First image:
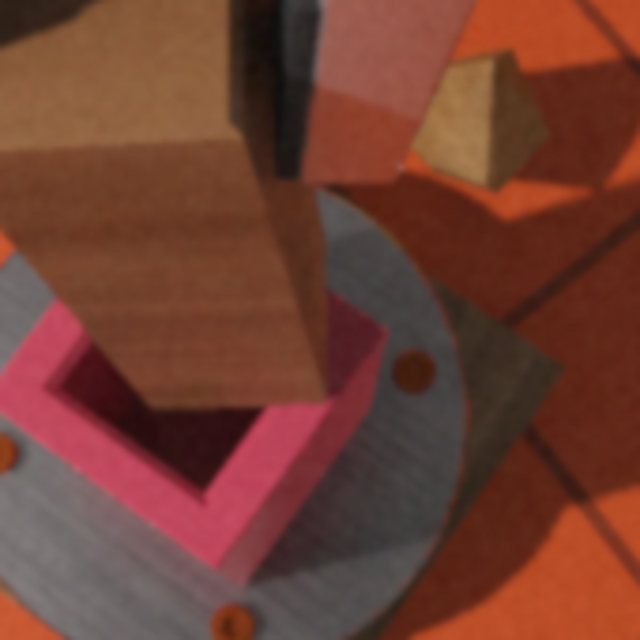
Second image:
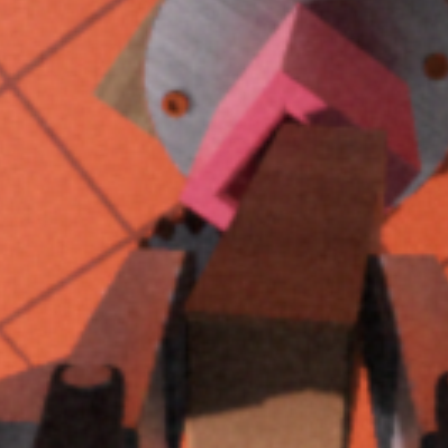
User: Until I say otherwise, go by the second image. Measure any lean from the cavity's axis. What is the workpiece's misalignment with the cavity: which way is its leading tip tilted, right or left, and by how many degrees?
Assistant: Right, 4.3 degrees
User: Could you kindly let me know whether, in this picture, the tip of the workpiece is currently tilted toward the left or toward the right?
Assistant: The tip is tilted toward the right.
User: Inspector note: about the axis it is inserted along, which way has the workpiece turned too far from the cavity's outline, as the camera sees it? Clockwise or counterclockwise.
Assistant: counterclockwise
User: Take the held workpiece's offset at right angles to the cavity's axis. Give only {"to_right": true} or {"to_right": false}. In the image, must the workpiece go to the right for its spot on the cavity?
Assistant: {"to_right": false}
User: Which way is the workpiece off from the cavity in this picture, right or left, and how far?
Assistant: Right, 6.4 mm
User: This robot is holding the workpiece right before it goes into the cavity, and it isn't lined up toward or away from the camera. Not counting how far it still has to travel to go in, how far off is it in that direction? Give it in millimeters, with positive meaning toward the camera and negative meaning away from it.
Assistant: +4.4 mm
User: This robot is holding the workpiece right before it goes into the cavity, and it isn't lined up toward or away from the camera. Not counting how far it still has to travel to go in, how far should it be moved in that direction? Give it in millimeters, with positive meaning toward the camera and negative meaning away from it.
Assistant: -4.4 mm
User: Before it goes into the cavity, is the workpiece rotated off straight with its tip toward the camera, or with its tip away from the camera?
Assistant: It's rotated with its tip away from the camera.
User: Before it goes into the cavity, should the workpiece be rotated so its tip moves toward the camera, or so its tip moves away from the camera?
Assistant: It should be rotated so its tip moves toward the camera.
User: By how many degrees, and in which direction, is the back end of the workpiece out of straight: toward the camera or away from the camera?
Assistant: 2.7°, toward the camera
